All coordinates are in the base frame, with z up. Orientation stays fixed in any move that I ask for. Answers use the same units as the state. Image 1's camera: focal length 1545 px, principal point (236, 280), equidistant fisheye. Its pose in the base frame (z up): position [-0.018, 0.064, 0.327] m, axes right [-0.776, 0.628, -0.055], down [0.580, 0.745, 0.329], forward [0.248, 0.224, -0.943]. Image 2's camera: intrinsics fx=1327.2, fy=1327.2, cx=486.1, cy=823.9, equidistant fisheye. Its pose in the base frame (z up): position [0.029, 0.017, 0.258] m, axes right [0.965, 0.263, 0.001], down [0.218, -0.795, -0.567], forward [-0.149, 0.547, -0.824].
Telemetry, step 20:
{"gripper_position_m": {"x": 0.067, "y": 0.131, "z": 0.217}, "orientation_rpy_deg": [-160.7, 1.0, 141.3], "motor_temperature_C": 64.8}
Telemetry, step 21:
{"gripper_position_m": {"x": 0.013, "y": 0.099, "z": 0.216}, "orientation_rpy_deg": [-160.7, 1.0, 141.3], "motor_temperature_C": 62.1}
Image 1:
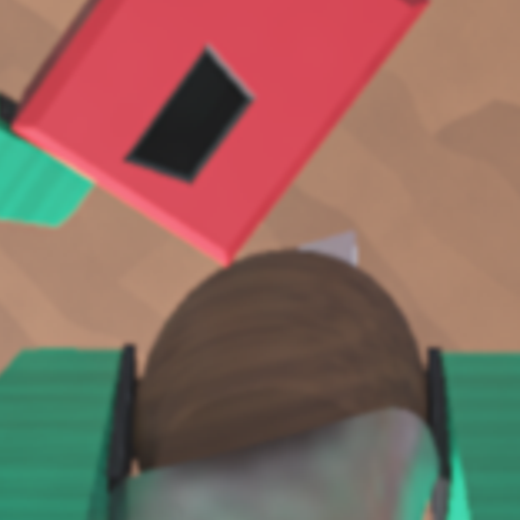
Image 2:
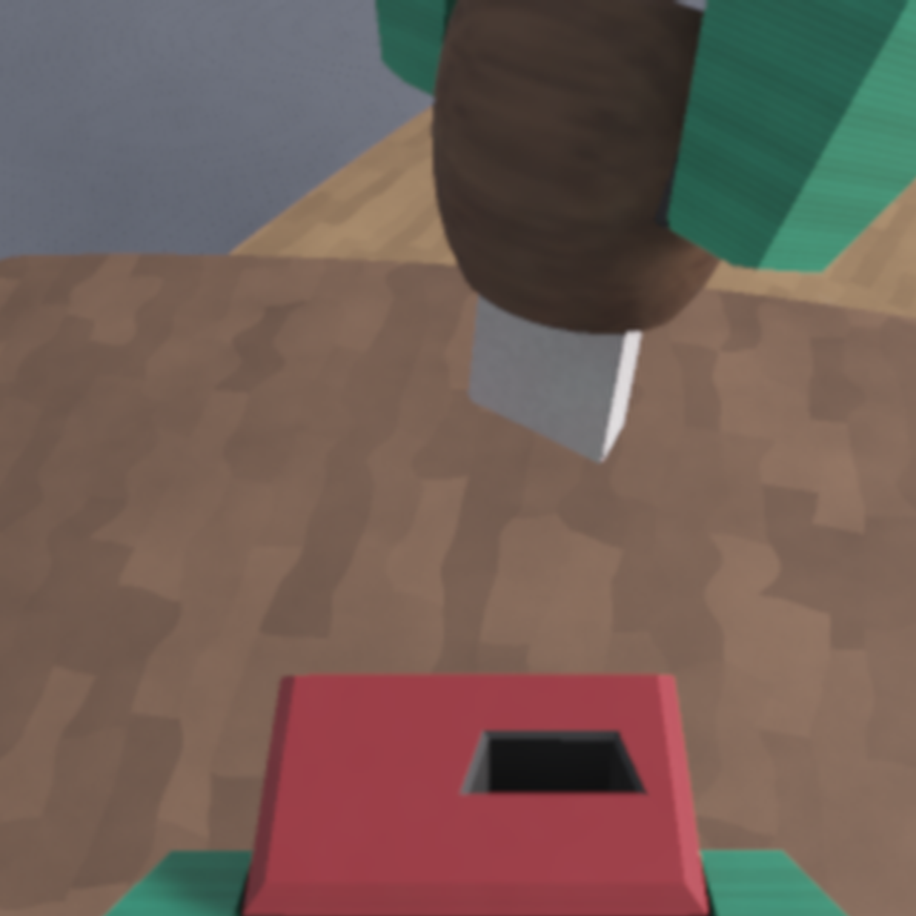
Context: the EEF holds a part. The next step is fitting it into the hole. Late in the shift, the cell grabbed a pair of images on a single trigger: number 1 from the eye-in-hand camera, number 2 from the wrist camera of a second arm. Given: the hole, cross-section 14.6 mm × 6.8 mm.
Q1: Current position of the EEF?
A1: {"x": 0.013, "y": 0.099, "z": 0.216}
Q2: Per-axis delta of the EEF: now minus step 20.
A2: {"x": -0.054, "y": -0.032, "z": -0.001}
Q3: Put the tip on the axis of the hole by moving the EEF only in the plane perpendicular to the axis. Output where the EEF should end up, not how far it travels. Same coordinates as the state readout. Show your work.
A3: Now at {"x": 0.013, "y": 0.099, "z": 0.216}
Move by {"x": 0.003, "y": -0.010, "z": 0.001}
x: 0.013 + 0.003 = 0.016
y: 0.099 - 0.010 = 0.089
z: 0.216 + 0.001 = 0.217
Answer: {"x": 0.016, "y": 0.089, "z": 0.217}
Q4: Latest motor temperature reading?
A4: 62.1 C
